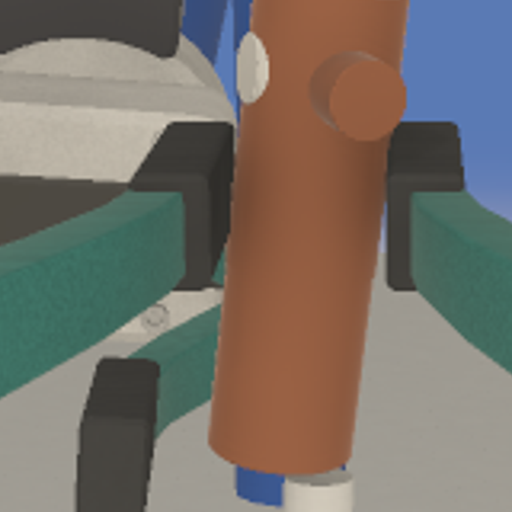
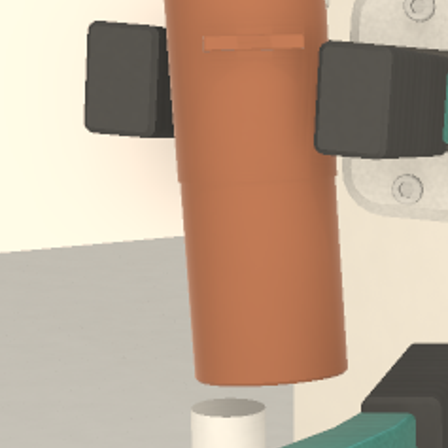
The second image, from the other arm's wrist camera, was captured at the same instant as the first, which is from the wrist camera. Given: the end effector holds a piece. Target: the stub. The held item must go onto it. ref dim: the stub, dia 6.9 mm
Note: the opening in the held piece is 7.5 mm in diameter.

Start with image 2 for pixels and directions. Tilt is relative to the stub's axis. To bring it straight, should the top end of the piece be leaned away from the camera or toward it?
Lean it 7 degrees toward the camera.
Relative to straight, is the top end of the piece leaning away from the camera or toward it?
It leans 7 degrees away from the camera.
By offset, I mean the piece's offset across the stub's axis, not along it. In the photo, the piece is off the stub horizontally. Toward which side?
The right side
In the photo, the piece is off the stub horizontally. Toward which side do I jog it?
The left side
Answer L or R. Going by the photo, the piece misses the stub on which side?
R
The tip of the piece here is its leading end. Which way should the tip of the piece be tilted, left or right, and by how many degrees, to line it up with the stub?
Left, 3 degrees
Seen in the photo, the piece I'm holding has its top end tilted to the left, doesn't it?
Yes
